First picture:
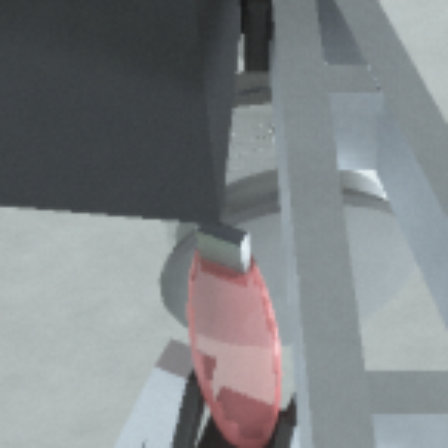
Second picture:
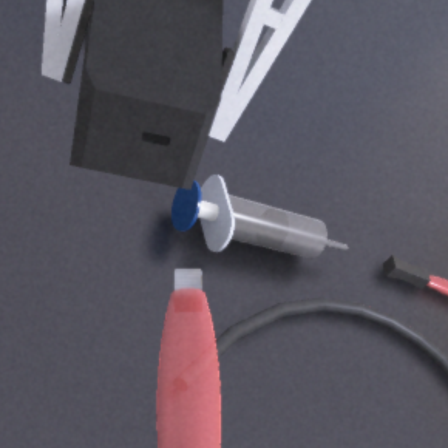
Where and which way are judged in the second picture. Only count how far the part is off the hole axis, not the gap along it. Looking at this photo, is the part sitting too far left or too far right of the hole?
It's sitting too far right.
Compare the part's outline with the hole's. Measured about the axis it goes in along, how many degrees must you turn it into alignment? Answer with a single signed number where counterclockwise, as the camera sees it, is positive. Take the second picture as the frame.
-16.3 degrees
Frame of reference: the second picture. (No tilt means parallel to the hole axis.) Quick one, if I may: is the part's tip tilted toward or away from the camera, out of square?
Away
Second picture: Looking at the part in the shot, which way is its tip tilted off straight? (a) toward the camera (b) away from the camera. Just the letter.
b
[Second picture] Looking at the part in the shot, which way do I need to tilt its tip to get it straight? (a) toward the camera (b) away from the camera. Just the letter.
a
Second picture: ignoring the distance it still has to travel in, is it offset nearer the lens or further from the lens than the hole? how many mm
further from the lens, 2.3 mm
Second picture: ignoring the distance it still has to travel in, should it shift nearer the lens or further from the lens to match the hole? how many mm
nearer the lens, 2.3 mm
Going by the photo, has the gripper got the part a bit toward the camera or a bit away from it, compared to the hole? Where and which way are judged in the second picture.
A bit away from the camera, 2.3 mm.
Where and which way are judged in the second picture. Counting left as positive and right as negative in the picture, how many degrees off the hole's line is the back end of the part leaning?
-1.8°
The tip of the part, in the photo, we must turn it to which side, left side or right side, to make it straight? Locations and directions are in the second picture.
right
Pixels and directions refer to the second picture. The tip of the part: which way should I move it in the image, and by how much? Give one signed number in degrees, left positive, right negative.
-1.8°
